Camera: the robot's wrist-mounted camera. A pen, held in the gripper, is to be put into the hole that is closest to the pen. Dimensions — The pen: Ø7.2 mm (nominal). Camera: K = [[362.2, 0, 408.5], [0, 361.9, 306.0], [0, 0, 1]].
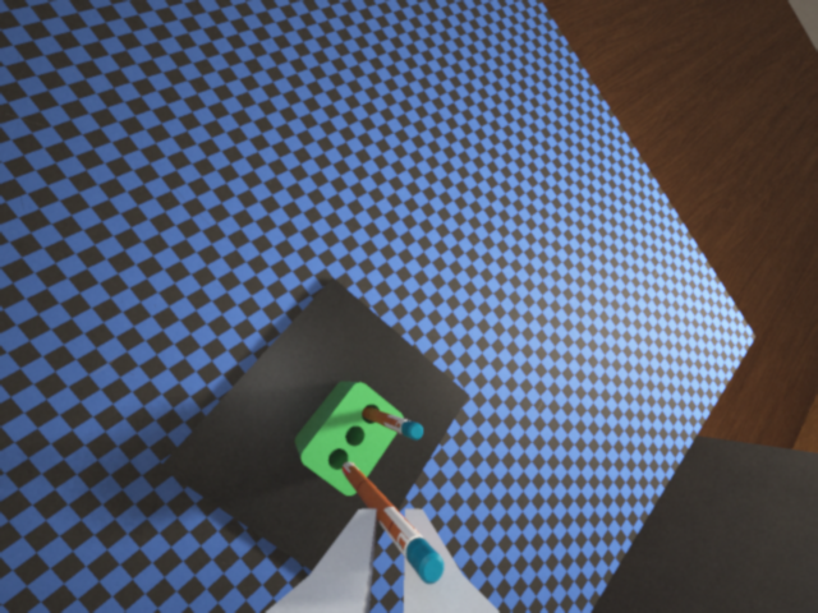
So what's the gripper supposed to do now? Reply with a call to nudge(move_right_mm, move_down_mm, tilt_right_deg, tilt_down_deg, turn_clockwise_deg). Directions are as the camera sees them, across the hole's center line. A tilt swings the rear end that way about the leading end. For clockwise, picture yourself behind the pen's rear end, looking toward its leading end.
nudge(0.0, 1.1, 0, 0, 0)

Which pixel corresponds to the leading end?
[344, 463]

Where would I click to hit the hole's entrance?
[338, 459]

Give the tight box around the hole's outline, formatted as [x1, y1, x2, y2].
[328, 448, 348, 469]

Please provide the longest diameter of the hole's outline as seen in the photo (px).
22

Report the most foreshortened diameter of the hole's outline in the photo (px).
19

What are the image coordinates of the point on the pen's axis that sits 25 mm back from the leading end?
[353, 475]

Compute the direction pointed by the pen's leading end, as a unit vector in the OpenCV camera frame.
[-0.36, 0.17, 0.92]

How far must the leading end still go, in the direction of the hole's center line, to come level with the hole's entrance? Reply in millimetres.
Can't tell exactly from this far: probably 1 to 26 mm. A closer look would settle it.

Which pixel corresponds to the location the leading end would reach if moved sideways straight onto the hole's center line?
[344, 465]

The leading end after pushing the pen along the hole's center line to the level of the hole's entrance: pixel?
[338, 457]
